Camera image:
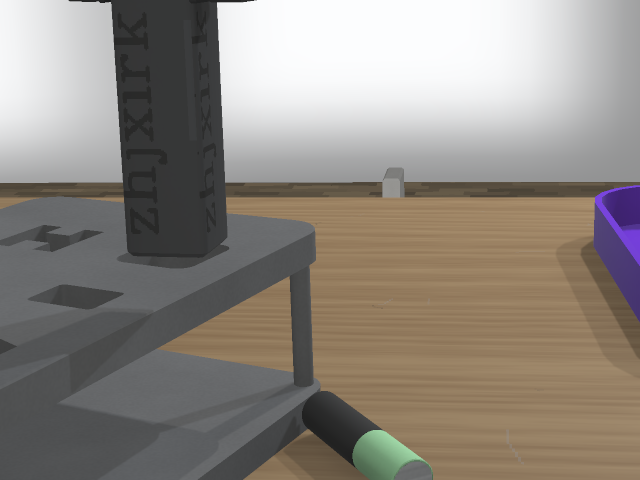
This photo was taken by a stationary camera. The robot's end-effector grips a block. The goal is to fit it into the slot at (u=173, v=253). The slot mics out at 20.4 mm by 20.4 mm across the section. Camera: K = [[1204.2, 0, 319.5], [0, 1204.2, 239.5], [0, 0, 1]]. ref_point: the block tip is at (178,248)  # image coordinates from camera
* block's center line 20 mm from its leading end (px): (173,146)
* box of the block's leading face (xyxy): [131, 239, 224, 257]
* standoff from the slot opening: 11.0 mm
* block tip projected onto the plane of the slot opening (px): (182,301)
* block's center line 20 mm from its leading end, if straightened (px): (172,147)
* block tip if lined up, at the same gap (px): (170,206)
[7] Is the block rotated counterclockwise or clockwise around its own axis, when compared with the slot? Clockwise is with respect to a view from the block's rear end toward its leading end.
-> counterclockwise
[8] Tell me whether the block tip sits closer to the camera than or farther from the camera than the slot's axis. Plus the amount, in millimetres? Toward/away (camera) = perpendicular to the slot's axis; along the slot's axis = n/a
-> 36.3 mm closer
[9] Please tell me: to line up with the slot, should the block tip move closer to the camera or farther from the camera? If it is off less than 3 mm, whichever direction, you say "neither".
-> farther
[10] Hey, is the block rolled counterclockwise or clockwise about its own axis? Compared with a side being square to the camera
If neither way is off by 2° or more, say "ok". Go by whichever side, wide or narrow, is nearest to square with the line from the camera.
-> clockwise
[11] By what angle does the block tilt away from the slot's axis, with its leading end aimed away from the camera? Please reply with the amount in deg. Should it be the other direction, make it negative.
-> -2
